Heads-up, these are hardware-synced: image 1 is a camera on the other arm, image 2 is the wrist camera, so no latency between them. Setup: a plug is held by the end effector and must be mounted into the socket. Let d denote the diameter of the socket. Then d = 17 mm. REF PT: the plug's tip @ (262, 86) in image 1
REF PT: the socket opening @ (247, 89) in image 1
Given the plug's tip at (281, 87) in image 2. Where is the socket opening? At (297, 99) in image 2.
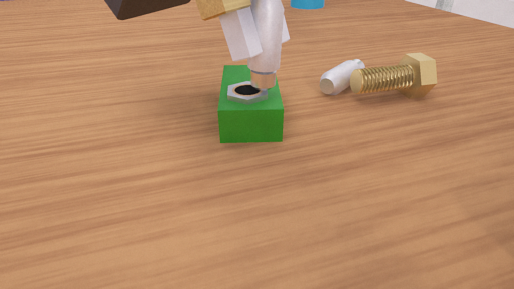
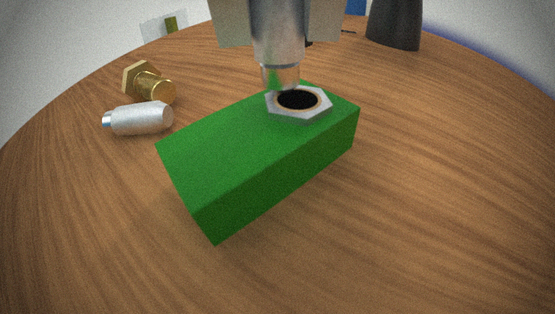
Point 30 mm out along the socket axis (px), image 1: (246, 43)
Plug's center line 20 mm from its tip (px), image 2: (278, 42)
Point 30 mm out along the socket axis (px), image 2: (297, 26)
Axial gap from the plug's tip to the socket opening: 1.8 mm
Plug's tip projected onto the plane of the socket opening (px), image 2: (281, 91)
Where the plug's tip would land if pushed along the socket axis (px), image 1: (262, 89)

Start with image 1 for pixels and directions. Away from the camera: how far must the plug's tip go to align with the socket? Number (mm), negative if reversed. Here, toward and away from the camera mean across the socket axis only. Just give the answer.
-0.6

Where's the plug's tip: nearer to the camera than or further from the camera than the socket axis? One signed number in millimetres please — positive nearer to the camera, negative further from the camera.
-0.6

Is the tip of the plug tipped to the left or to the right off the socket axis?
Left

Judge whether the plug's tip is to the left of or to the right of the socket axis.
Right
